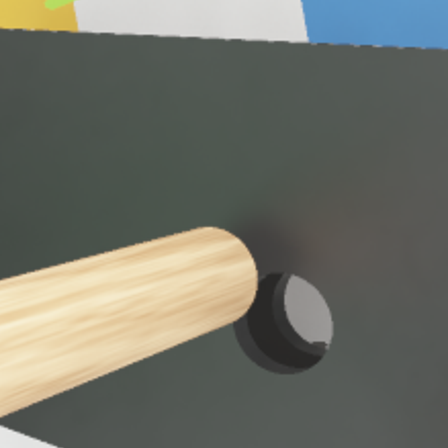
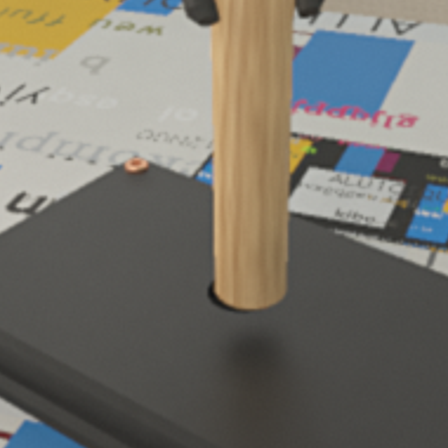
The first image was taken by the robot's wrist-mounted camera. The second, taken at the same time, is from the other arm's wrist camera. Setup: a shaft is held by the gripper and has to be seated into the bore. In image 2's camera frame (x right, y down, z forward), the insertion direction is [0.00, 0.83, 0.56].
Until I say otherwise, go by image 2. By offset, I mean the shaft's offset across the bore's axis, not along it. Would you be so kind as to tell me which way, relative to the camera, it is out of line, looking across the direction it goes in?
Toward the camera

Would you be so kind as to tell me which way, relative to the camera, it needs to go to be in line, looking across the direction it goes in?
Away from the camera

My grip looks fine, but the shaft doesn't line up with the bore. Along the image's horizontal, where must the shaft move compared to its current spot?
To the left of it.

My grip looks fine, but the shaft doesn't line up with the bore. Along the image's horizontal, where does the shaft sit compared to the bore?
To the right of it.

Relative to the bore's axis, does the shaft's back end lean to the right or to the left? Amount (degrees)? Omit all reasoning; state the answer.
1.1 deg right

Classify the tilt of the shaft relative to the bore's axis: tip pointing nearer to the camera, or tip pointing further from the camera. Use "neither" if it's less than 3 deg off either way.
neither

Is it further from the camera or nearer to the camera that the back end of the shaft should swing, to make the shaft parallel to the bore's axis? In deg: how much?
0.4 deg nearer

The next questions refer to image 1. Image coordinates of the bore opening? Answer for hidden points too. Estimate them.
(280, 324)

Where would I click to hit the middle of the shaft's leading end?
(216, 274)

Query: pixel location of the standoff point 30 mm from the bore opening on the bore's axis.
(179, 366)

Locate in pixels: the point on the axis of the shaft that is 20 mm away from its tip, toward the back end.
(143, 299)

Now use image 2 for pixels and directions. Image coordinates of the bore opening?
(242, 291)

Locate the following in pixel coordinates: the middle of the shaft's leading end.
(251, 295)

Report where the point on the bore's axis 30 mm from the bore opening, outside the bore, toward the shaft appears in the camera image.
(239, 172)

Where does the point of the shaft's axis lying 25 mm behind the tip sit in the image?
(251, 192)

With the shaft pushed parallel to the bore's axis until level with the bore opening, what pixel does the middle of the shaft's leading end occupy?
(251, 319)

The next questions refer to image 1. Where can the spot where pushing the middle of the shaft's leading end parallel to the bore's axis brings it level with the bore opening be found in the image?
(237, 268)

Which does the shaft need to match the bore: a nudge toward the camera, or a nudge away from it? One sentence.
It needs a nudge toward the camera.

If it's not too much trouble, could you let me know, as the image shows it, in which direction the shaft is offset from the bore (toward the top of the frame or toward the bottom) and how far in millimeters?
Toward the top of the frame, 10 mm

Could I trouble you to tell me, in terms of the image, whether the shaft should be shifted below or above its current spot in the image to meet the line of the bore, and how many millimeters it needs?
Below, 10 mm
